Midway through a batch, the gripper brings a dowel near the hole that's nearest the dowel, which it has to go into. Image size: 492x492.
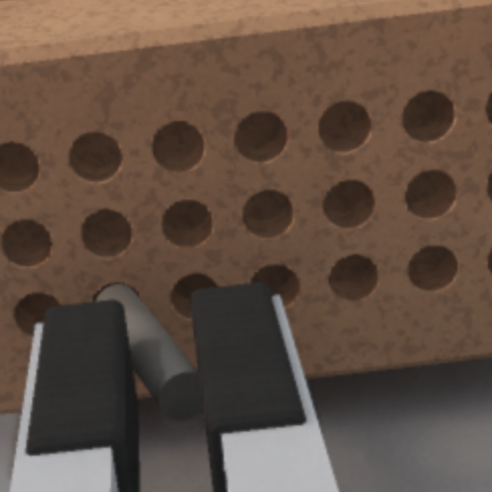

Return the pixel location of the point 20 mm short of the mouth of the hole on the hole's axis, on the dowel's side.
(116, 379)
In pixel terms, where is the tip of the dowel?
(116, 305)
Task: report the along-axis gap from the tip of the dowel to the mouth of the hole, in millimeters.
1.0 mm
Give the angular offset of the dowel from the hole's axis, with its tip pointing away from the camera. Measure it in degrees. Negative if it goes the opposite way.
4
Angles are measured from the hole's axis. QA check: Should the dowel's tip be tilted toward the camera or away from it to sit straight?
The tip should be tilted 4° toward the camera.
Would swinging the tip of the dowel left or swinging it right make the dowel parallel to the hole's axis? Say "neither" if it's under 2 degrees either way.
right
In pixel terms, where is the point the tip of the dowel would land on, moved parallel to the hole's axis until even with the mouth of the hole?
(116, 302)
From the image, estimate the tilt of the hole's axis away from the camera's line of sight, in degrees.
26 degrees
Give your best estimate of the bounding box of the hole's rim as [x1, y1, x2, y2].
[92, 284, 142, 329]
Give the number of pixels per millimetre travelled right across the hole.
7.3
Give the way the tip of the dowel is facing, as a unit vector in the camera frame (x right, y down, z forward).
[-0.29, -0.30, 0.91]
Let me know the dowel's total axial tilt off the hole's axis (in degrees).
16 degrees
